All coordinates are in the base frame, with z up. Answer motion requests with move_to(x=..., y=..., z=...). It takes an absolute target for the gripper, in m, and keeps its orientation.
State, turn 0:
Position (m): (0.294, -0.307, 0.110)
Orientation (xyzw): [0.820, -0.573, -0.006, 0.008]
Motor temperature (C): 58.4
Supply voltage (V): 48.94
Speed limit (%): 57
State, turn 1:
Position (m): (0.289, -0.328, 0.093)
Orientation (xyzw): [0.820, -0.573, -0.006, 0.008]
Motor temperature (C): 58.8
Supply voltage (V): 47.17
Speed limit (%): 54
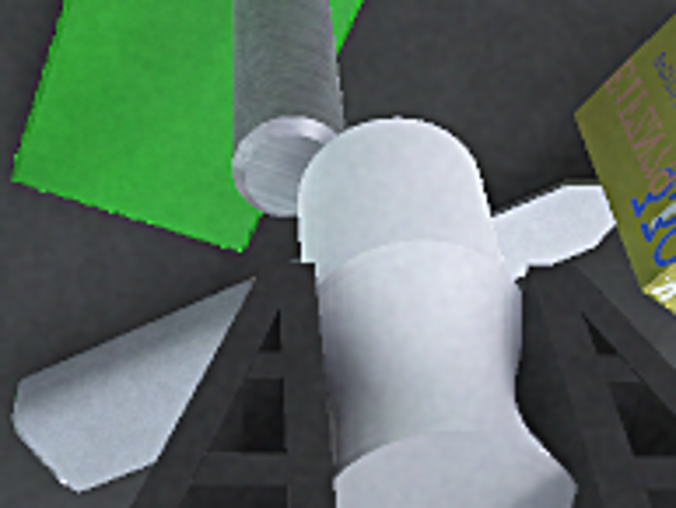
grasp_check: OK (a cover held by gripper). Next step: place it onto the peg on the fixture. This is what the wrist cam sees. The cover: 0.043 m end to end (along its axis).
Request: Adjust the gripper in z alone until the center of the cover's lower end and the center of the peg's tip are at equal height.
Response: move_to(x=0.289, y=-0.328, z=0.089)

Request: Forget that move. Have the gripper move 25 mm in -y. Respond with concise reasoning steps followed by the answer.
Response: Now at (0.289, -0.328, 0.093)
Move by (0.000, -0.025, 0.000)
x: 0.289 + 0.000 = 0.289
y: -0.328 - 0.025 = -0.353
z: 0.093 + 0.000 = 0.093
Final answer: move_to(x=0.289, y=-0.353, z=0.093)
